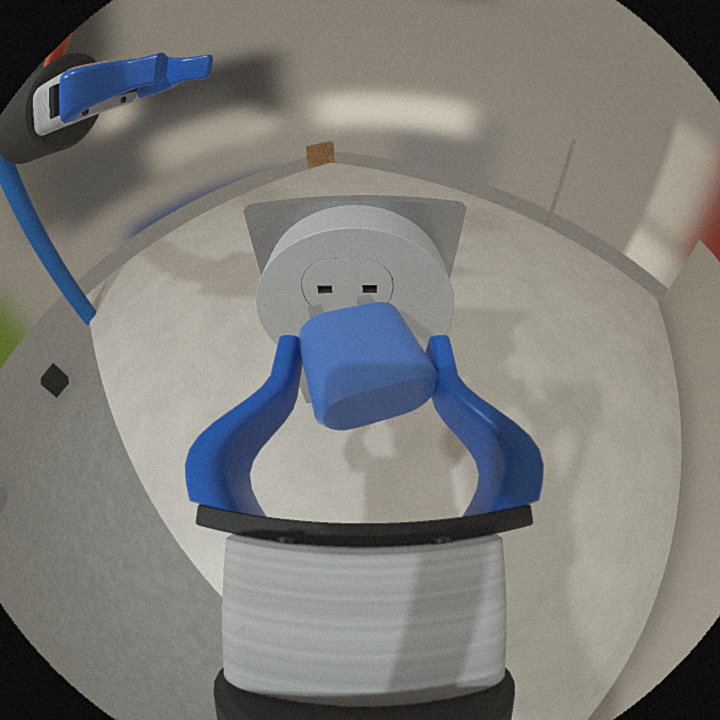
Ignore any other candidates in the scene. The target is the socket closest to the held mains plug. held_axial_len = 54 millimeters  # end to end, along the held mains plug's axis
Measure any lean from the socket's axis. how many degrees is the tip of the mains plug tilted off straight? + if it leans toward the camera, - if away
-7°
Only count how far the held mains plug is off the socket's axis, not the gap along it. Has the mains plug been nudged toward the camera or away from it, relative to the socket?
Toward it
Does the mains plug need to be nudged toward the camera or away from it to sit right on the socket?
Away from it
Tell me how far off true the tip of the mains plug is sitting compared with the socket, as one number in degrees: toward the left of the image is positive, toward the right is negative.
17°
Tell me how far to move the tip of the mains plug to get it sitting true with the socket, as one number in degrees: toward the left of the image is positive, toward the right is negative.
-17°
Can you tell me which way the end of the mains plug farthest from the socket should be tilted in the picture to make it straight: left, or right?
Left
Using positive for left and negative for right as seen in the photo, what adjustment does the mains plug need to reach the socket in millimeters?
-3 mm
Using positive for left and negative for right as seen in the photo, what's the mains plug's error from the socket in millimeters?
+3 mm
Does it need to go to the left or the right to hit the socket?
right
